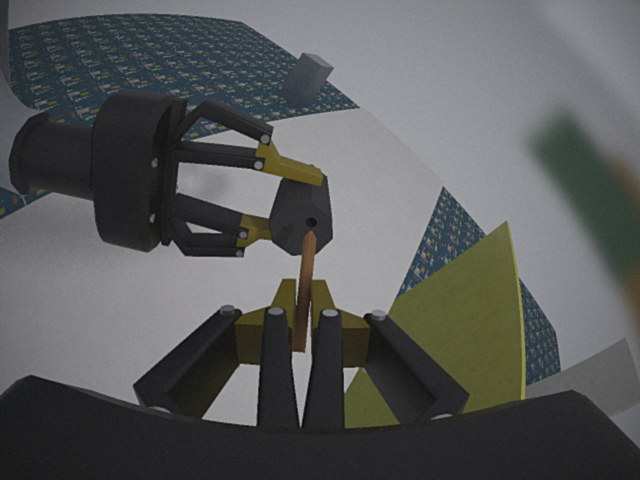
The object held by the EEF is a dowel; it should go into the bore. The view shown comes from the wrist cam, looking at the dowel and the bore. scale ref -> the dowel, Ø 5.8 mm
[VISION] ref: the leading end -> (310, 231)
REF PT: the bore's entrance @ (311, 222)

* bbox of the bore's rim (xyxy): [305, 217, 317, 227]
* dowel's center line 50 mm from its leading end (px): (299, 341)
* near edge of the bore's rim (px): (311, 217)
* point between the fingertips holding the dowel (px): (303, 295)
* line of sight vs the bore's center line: 28°
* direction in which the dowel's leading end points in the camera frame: [0.09, -0.92, 0.39]
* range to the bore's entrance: 14.8 cm
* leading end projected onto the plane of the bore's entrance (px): (311, 215)
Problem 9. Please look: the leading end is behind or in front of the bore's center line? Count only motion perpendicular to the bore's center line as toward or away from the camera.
in front
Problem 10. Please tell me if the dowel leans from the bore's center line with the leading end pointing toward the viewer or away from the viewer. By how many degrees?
toward, 35°
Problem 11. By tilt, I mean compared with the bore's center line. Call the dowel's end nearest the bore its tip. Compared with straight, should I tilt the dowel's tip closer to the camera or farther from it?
Farther from the camera.
